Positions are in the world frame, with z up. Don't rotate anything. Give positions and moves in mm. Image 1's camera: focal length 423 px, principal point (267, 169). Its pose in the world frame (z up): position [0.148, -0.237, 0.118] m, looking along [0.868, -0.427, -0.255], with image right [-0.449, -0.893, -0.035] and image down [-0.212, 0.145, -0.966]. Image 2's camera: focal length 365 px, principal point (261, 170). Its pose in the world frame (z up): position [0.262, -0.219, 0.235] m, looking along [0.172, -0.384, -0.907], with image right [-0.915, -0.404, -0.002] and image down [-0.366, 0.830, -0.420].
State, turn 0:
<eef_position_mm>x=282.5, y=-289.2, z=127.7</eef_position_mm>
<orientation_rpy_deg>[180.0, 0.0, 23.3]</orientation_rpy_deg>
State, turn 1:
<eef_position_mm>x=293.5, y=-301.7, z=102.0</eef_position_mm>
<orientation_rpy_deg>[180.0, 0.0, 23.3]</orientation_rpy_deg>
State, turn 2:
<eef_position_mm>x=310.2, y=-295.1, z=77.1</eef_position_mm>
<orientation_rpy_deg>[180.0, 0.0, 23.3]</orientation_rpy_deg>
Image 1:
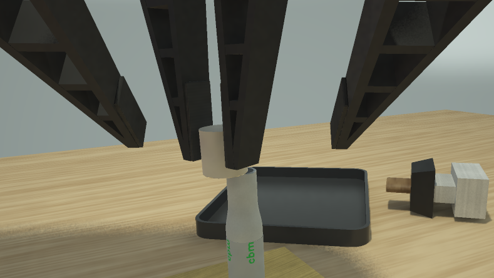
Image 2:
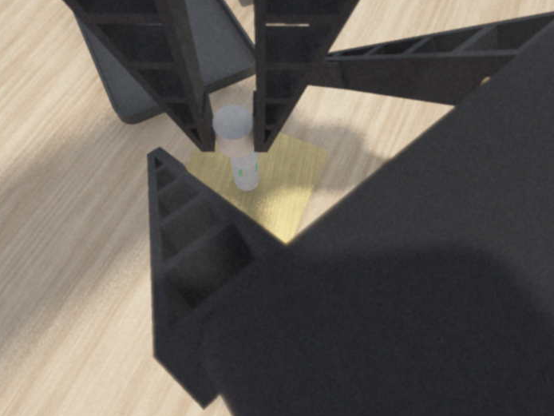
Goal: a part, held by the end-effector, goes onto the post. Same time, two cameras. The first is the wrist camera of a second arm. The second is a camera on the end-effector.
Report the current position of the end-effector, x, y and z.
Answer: x=310.2, y=-295.1, z=77.1
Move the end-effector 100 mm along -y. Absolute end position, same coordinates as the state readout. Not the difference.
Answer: x=310.2, y=-395.1, z=77.1
